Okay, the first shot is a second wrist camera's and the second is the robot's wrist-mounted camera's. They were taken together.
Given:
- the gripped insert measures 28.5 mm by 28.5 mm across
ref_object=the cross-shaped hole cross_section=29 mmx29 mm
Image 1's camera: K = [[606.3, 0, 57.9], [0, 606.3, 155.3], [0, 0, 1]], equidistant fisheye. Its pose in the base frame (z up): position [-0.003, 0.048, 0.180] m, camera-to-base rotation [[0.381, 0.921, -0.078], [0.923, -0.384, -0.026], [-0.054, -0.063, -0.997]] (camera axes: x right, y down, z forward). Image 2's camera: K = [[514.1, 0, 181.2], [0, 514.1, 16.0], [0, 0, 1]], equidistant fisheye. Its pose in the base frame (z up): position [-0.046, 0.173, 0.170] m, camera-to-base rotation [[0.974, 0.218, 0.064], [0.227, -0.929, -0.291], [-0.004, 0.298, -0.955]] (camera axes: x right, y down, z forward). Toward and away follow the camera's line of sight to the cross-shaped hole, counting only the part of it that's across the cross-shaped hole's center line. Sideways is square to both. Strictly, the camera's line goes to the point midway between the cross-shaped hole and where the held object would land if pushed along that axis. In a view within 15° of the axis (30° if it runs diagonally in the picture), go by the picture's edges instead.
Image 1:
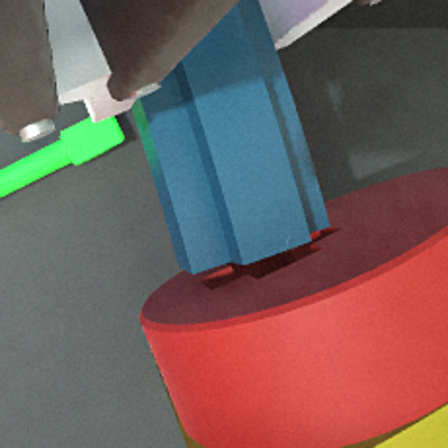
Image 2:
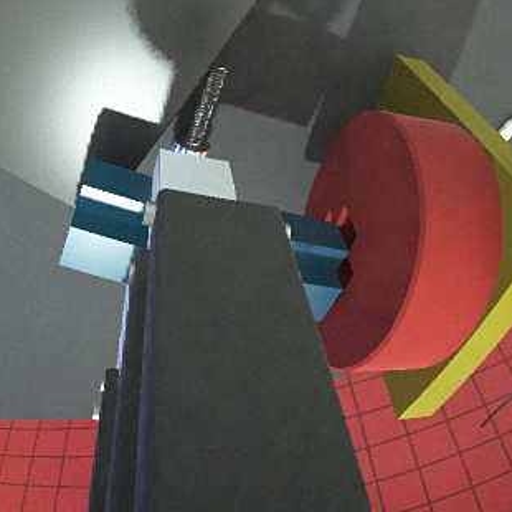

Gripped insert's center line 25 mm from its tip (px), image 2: (242, 257)
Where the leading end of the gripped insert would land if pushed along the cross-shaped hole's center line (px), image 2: (331, 273)
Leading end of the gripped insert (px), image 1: (253, 247)

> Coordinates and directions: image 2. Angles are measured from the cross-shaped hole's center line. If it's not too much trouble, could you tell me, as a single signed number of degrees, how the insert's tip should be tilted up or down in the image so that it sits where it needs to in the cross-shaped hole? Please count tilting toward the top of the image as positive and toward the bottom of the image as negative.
+5°

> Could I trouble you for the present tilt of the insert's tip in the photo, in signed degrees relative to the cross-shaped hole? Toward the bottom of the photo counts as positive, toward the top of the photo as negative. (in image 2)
+5°
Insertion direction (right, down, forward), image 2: [0.97, 0.22, 0.06]

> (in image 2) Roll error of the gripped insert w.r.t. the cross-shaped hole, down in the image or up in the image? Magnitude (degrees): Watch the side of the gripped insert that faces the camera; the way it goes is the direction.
3° up
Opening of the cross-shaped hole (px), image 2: (332, 256)
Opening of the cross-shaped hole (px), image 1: (268, 255)
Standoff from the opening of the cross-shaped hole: 0.0037 m

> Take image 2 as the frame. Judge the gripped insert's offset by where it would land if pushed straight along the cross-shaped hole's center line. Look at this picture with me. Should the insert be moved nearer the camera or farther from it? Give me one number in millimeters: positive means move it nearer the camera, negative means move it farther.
-0.9 mm
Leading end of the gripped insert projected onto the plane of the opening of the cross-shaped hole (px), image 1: (259, 265)
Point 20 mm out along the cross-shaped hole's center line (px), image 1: (232, 165)

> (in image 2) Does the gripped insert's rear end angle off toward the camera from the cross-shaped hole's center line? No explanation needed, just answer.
Yes
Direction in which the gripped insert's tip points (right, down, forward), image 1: [0.28, 0.96, -0.08]
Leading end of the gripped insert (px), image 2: (320, 272)
